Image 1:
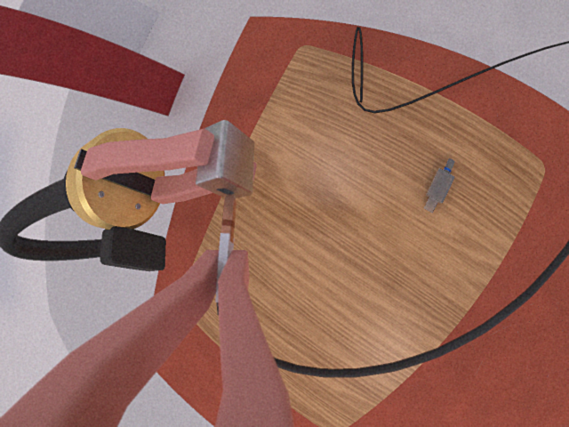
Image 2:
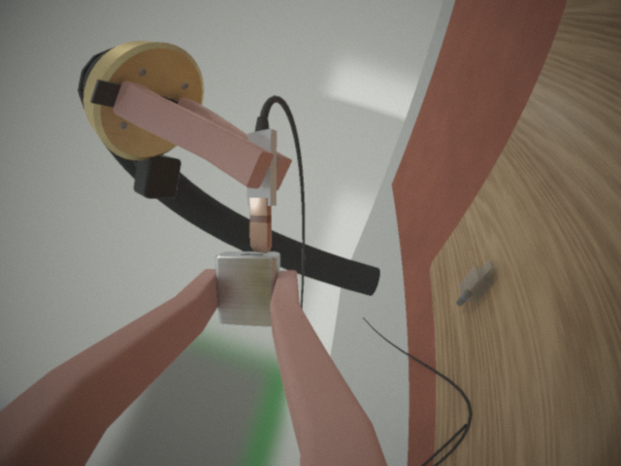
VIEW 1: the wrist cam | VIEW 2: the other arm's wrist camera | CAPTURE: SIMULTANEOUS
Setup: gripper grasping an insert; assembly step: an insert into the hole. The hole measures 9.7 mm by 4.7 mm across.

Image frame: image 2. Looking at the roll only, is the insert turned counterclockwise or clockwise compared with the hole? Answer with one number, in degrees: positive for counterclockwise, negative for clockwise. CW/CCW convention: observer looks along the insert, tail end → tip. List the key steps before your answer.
Across its tip, its midline runs from (256, 251) to (268, 252)
Matched to the hole, that would run from (254, 251) to (269, 252)
So it's rolled about 29° clockwise
Answer: -29
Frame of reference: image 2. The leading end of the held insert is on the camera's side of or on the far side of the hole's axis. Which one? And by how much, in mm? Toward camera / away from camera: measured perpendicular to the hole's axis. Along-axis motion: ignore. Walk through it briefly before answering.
Image 2: tip at (262, 252), hole at (252, 254)
Image 1: tip at (231, 196), hole at (226, 191)
Let g be the gap along the axis, d the offset away from image 2's camera, and s the offset to the right in image 2
s ≈ 4.0 mm
In image 2 it looks 0.9 mm out along the axis: 0.99 g + 0.14 d = 0.9
In image 1 it looks 2.7 mm across the axis (right is positive): 0.59 d + 0.81 s = 2.7
Solving: g = 1.0 mm, d = -0.9 mm
Answer: 0.9 mm to the camera's side
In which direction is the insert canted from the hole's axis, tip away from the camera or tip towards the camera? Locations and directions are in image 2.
away
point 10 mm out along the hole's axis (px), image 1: (224, 212)
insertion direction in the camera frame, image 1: [-0.01, -0.96, 0.28]
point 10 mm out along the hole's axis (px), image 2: (252, 229)
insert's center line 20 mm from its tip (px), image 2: (261, 202)
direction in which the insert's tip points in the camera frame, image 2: [-0.01, 0.99, 0.13]
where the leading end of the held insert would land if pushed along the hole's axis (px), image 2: (262, 254)
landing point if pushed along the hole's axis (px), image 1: (231, 194)
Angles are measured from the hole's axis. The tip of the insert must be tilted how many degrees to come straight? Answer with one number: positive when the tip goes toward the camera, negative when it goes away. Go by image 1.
-3°
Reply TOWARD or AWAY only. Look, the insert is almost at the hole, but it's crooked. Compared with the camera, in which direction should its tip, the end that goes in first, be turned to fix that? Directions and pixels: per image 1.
AWAY
